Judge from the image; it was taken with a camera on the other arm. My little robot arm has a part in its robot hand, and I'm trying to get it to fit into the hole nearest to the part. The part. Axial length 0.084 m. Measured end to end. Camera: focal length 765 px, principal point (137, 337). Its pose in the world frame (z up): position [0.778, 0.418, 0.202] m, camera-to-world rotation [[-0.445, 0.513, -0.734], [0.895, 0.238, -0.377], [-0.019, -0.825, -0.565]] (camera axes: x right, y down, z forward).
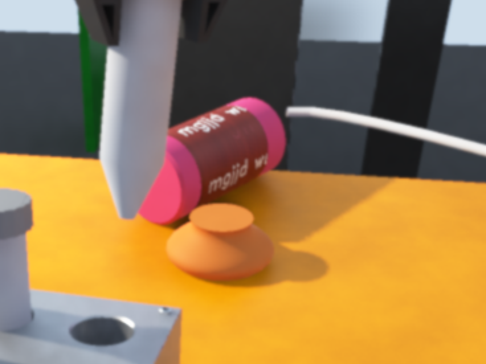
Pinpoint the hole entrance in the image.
(102, 329)

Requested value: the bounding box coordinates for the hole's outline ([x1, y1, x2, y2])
[70, 315, 133, 345]

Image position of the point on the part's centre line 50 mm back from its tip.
(140, 70)

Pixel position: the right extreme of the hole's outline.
(133, 329)

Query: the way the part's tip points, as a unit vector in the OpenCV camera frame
[-0.09, 0.93, 0.37]

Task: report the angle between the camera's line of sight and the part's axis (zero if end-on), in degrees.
77°

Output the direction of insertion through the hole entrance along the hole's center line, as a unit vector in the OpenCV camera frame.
[-0.01, 0.88, 0.48]

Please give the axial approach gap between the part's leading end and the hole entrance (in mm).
41.2 mm

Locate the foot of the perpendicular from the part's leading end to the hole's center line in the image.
(100, 225)

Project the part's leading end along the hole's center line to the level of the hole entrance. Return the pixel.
(126, 320)

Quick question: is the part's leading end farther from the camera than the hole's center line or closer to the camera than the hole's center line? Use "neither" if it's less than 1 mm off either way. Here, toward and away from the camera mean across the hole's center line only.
Farther

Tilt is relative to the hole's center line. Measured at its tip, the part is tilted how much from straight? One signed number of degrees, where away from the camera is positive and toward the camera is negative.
-7°

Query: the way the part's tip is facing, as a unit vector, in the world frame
[0.25, 0.00, -0.97]

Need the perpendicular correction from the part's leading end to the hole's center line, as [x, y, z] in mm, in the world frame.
[11.0, -4.5, 1.1]

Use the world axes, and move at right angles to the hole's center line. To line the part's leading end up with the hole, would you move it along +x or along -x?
+x

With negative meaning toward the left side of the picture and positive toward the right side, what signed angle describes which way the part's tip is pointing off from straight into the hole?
-5°

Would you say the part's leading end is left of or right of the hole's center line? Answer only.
Right

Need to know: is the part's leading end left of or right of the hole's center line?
Right

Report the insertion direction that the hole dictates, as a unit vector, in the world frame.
[0.10, 0.02, -0.99]
